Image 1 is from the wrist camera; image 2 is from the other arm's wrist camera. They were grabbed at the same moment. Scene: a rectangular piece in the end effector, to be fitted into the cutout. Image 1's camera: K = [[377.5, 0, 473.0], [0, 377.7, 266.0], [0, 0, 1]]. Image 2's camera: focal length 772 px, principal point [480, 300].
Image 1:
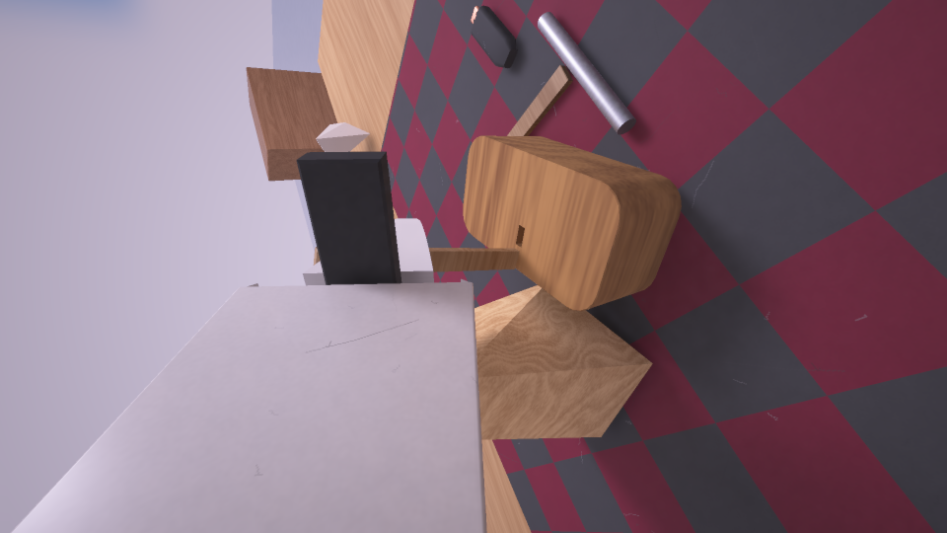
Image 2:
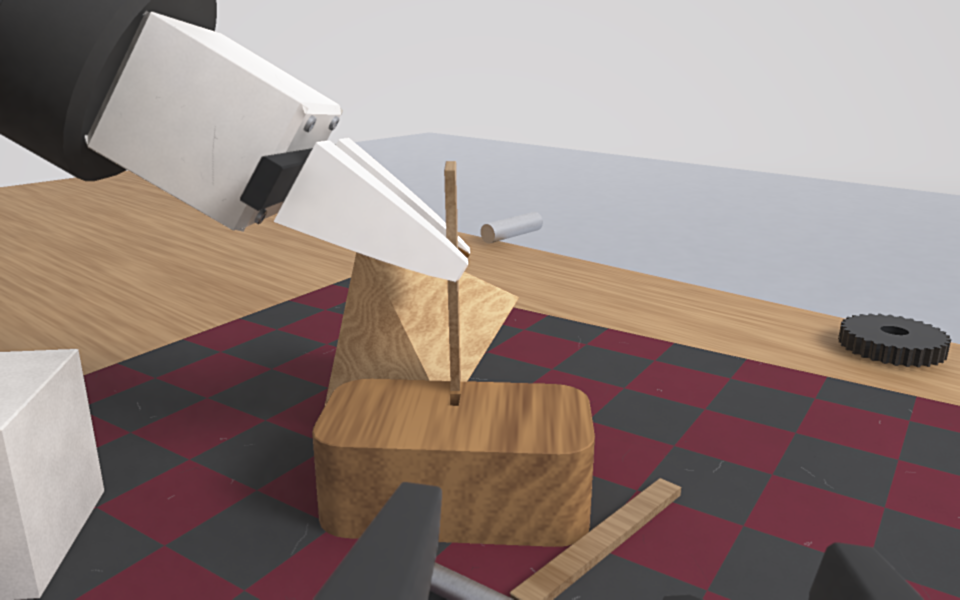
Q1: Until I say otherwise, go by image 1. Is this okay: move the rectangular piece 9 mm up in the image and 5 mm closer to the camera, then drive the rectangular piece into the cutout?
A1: Not yet. Swing the rectangular piece's back end 8° down in the image and 5° farther from the camera, pivoting on its tip. Twist it 3° clockwise, as seen from its back end. Then make that move, and guide it straight in.
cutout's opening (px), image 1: [520, 236]
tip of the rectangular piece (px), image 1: [515, 258]
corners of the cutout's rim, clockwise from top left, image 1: [519, 224], [524, 228], [521, 247], [515, 244]
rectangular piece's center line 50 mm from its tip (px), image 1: [406, 260]
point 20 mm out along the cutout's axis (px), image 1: [479, 243]
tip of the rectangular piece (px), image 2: [455, 384]
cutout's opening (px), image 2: [454, 399]
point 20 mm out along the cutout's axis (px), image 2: [453, 344]
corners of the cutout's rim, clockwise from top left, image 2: [449, 393], [460, 394], [458, 405], [447, 405]
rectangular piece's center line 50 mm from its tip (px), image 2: [452, 255]
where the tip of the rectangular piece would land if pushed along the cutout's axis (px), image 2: [455, 386]
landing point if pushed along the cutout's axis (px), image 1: [516, 258]
